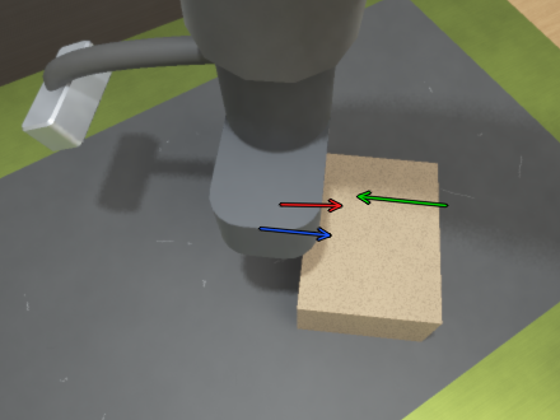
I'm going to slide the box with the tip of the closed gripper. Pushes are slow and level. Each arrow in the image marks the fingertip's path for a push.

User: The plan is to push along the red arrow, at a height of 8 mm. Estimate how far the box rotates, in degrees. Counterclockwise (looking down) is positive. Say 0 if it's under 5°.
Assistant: -16
